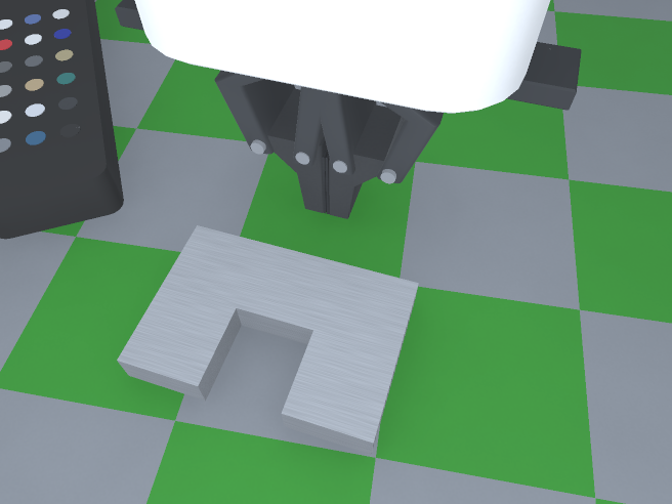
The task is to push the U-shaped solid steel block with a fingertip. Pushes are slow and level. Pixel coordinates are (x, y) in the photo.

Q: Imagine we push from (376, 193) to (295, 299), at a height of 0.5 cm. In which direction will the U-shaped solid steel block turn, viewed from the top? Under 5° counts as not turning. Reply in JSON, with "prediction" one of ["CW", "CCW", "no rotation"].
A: {"prediction": "no rotation"}
